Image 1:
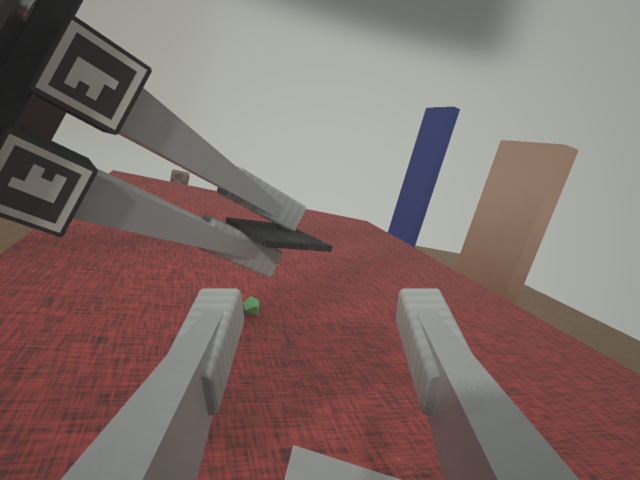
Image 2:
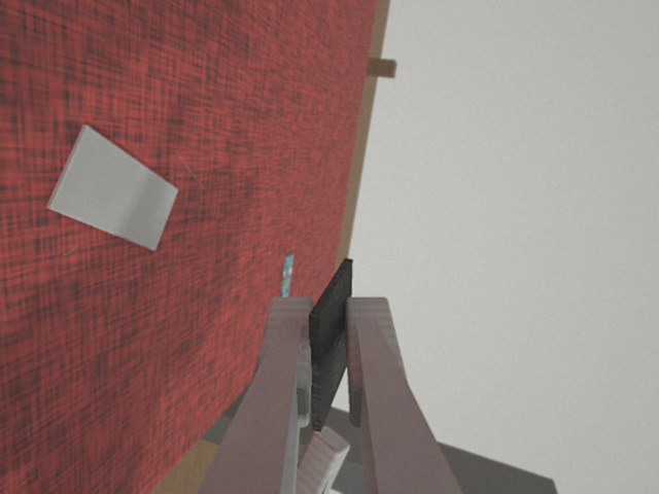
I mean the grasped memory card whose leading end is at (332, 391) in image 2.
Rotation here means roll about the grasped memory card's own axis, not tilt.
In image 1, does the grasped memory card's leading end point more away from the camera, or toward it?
toward
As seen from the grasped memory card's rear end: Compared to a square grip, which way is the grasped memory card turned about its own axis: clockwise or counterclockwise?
clockwise
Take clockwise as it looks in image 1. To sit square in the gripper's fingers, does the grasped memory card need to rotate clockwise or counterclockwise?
clockwise
